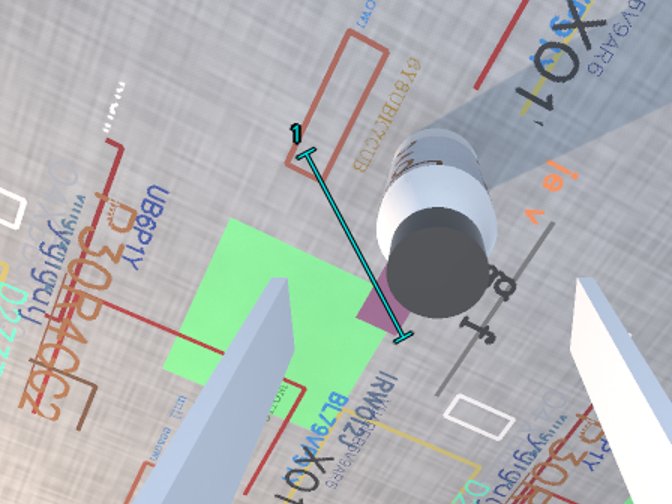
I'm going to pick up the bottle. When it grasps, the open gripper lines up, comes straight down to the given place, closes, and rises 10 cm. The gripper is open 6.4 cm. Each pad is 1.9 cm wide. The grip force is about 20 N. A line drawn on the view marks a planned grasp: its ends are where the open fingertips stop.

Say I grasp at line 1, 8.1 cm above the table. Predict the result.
A finger catches its edge, and pushes it aside.
